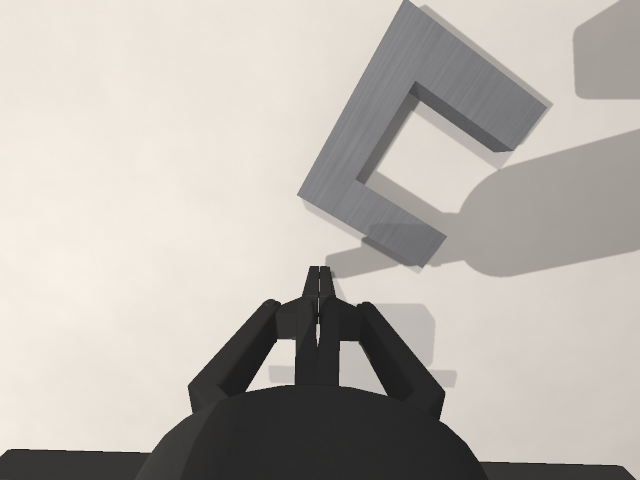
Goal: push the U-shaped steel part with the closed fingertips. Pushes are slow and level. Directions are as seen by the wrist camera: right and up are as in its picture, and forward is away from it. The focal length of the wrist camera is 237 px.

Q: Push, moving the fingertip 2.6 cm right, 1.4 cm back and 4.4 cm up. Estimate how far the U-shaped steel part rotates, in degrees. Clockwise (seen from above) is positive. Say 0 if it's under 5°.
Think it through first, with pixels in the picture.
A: The push goes from [319, 277] to [365, 204].
In the picture, it goes mostly up.
The center of mass is at [399, 147].
The push's line passes through the center of mass.
Pushing up, through the center of mass, slides it with almost no turn.
Answer: 0
